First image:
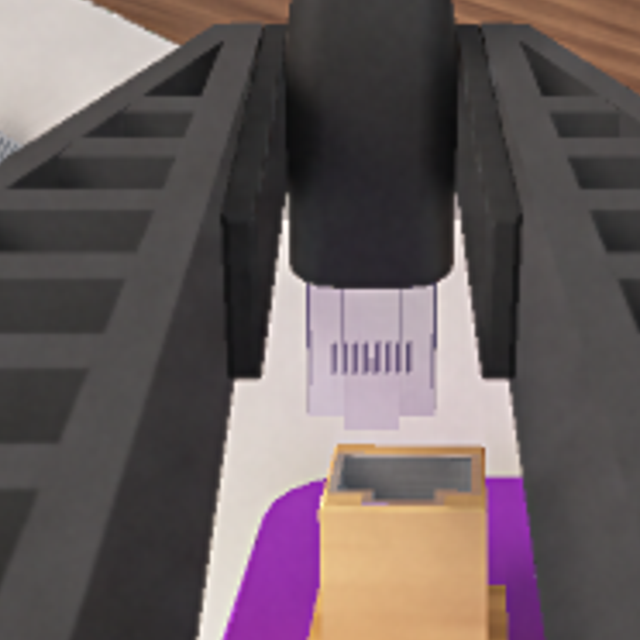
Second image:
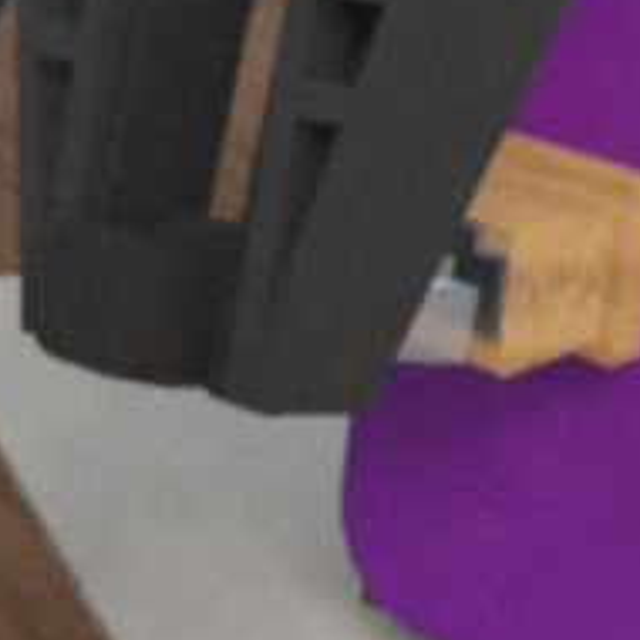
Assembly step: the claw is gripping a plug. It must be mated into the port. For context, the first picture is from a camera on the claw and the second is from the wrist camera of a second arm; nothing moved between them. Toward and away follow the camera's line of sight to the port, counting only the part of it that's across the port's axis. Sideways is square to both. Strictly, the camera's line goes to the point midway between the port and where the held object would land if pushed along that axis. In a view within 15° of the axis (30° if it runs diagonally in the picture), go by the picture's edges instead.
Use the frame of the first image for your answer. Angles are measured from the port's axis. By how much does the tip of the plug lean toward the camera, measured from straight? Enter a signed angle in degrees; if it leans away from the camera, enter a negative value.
-13°
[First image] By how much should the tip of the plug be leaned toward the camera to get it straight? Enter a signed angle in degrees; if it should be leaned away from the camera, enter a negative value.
13°
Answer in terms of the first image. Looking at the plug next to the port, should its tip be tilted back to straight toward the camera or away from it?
Its tip should be tilted back toward the camera.
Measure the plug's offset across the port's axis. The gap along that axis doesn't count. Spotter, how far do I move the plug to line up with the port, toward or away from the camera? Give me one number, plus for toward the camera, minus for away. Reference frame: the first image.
+0.7 mm
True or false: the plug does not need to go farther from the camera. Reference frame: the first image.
True
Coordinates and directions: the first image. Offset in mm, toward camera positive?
-0.7 mm
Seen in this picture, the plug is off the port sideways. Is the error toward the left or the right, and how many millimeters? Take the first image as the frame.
Toward the left, 3.1 mm
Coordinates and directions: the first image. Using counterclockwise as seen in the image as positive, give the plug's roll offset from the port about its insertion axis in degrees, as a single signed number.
4
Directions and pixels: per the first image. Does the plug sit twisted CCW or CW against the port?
It sits twisted 4° CCW.
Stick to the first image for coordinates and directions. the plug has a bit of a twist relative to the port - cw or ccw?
ccw
